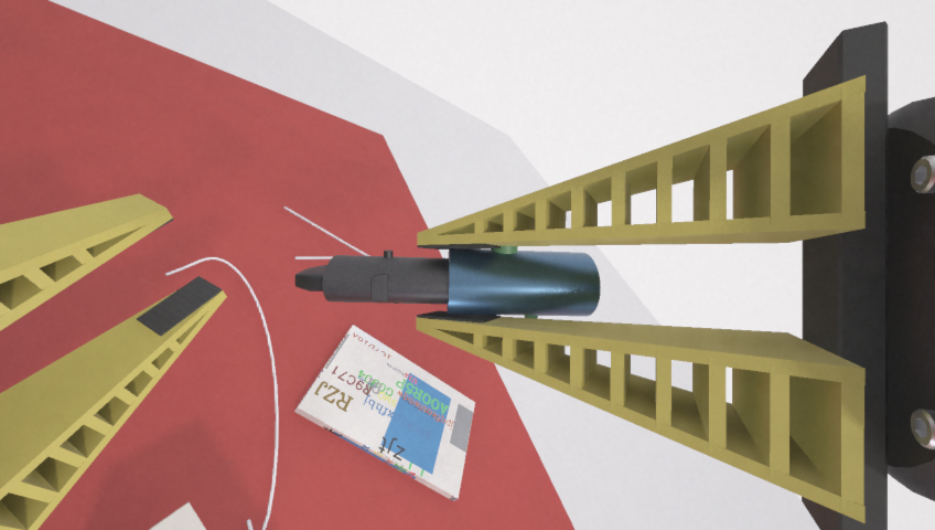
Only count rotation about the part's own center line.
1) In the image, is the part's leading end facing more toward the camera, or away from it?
Away

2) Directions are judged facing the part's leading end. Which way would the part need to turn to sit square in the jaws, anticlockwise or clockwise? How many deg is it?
Anticlockwise, 10°
